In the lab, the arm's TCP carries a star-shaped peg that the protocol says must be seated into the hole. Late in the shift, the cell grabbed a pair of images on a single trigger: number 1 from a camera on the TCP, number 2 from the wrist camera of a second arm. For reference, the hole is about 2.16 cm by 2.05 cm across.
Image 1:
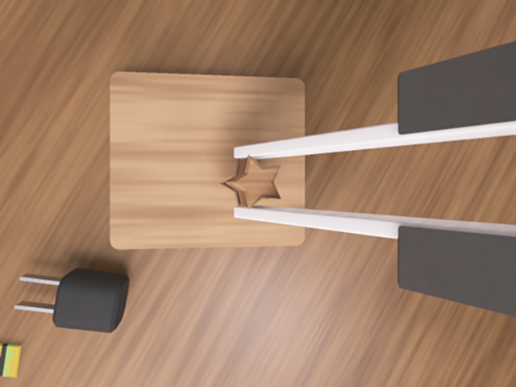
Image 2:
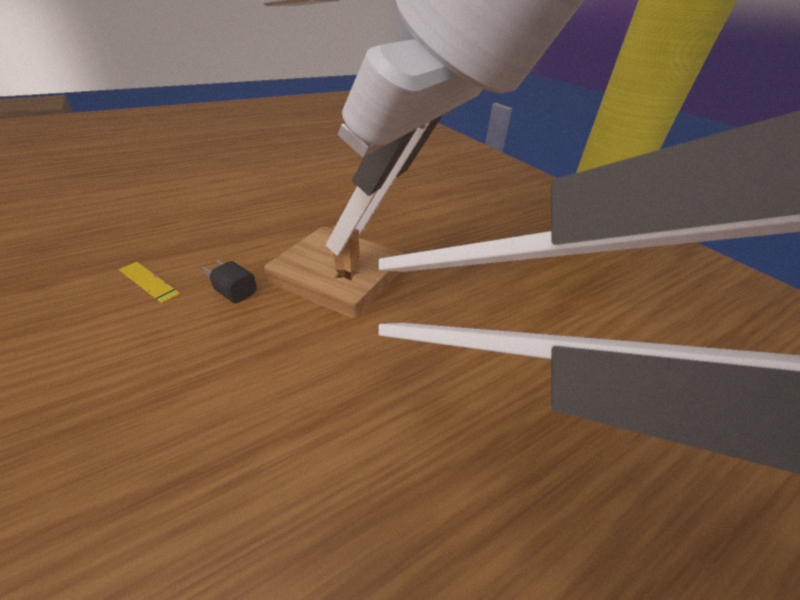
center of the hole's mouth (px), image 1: x=246, y=182
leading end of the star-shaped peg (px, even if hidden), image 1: x=248, y=182
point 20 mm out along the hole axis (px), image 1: x=251, y=182
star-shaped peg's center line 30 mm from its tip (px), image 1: x=256, y=182
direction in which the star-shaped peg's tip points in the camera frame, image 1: [-0.12, 0.00, 0.99]
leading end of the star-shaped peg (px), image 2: x=346, y=266
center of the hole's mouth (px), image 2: x=346, y=272
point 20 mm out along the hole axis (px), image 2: x=345, y=251
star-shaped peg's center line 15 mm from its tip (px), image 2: x=345, y=250
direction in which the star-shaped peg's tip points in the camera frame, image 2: [-0.04, 0.76, 0.64]
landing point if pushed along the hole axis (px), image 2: x=346, y=272
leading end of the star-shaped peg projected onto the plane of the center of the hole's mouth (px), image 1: x=246, y=182
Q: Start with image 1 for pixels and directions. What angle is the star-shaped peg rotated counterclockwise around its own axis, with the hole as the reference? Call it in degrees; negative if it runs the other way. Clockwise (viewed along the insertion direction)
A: 0
